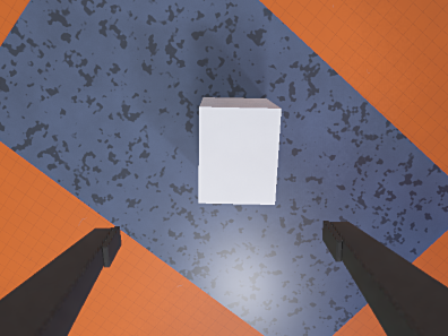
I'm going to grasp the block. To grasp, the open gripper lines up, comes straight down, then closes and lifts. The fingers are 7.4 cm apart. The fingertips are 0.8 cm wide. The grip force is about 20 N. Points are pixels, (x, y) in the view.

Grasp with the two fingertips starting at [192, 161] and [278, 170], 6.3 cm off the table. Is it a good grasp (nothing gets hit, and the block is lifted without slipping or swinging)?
Yes.
